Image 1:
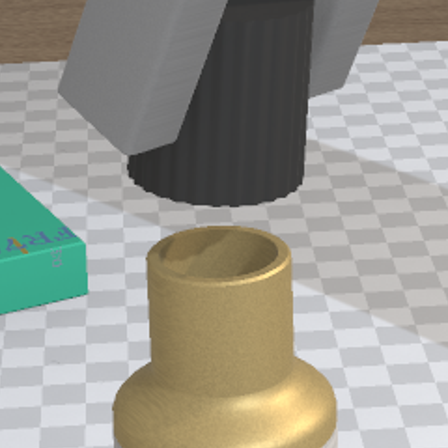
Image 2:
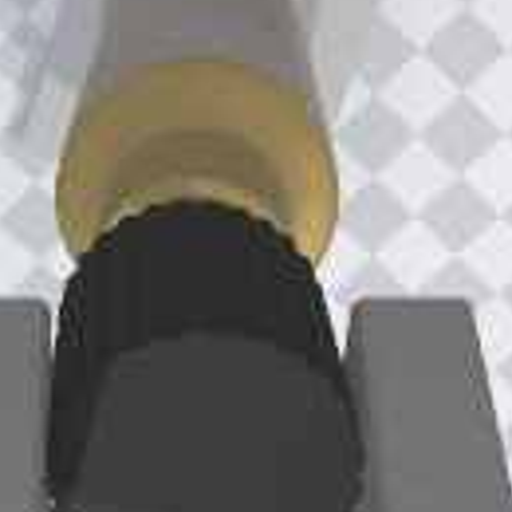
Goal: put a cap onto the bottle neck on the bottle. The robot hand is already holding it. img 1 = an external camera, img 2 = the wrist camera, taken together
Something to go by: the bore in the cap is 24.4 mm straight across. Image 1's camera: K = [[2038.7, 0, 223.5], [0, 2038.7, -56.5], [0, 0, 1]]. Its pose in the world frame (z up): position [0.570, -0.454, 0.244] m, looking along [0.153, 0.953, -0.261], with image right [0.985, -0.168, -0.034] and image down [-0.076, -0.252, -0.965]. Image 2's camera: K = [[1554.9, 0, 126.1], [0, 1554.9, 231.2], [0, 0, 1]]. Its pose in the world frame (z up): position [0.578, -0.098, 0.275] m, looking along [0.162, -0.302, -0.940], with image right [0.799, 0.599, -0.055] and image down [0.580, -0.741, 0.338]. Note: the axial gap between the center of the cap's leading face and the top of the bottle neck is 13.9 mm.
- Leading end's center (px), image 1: (215, 173)
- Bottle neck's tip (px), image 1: (218, 253)
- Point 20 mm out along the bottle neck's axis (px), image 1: (214, 137)
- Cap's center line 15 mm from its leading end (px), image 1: (219, 84)
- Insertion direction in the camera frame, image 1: [0.03, 0.96, 0.26]
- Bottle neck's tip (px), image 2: (193, 275)
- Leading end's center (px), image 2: (191, 323)
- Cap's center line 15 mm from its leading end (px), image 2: (197, 392)
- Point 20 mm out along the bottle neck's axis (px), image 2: (190, 347)
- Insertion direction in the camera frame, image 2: [0.06, -0.34, 0.94]
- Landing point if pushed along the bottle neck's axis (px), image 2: (193, 275)
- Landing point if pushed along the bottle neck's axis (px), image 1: (218, 252)

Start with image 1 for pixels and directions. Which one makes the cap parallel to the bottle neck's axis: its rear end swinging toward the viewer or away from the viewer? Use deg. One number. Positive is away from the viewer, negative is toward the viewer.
0

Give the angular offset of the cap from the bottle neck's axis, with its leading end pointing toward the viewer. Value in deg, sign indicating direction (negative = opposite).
0

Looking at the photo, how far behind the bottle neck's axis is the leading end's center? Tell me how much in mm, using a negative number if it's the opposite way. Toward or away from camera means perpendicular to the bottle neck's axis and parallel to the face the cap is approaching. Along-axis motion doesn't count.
0.1

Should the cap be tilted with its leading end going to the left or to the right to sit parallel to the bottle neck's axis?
Right

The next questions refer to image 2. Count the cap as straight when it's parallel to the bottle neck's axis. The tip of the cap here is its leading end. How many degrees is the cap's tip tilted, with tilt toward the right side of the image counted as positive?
-3°
